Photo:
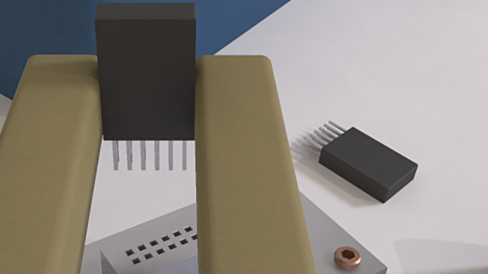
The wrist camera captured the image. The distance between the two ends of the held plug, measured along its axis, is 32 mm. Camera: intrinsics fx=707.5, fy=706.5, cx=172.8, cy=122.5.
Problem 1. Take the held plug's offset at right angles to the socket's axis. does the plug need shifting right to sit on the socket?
yes

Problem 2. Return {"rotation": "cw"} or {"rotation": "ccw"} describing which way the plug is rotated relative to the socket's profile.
{"rotation": "cw"}

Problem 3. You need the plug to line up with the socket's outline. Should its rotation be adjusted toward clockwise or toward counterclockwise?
It should be adjusted toward counterclockwise.

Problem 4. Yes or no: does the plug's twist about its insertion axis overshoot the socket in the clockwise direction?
Yes

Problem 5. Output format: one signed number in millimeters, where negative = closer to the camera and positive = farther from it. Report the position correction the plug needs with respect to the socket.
-8

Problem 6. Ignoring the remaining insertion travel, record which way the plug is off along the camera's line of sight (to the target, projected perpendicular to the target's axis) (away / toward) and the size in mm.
Away, 8 mm

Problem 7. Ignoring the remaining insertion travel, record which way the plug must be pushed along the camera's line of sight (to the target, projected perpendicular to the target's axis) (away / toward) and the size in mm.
Toward, 8 mm
